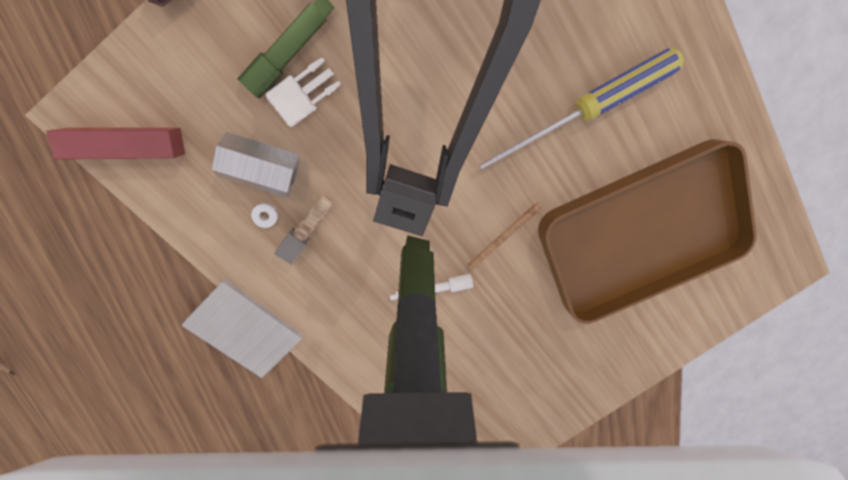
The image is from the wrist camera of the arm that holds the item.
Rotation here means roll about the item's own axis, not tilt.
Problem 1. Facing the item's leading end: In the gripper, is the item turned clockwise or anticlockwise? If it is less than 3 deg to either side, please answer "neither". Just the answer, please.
anticlockwise

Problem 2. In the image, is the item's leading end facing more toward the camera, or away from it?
away

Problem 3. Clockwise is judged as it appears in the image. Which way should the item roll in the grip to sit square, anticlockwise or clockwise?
anticlockwise
